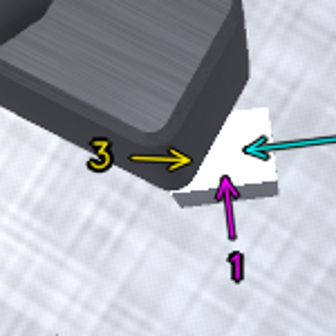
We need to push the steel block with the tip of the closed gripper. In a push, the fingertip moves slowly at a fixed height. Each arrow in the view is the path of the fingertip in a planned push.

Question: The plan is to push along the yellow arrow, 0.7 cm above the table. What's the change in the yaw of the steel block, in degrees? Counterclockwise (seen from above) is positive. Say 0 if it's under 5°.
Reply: 0
